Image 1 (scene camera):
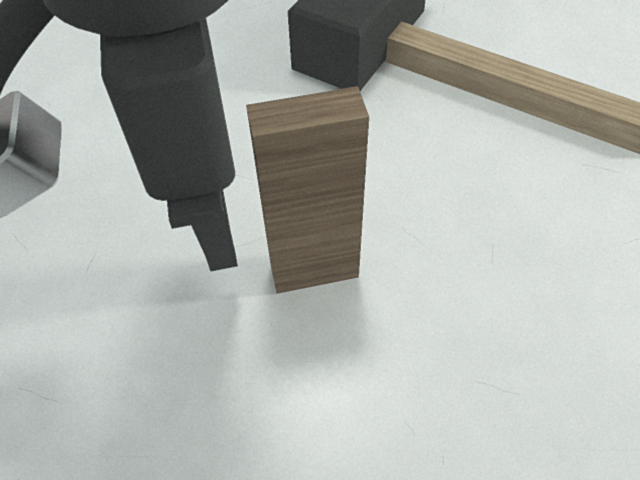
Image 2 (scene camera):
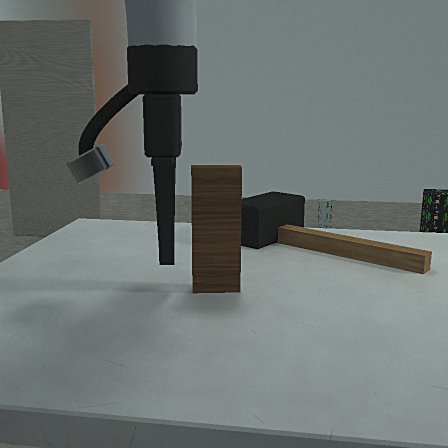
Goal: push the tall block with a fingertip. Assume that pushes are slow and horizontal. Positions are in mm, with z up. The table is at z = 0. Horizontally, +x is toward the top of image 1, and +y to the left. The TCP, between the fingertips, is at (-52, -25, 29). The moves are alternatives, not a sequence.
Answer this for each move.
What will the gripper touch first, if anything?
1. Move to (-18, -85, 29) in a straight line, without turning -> The tall block
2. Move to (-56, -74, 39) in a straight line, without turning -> The tall block
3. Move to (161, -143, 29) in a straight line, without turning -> The tall block
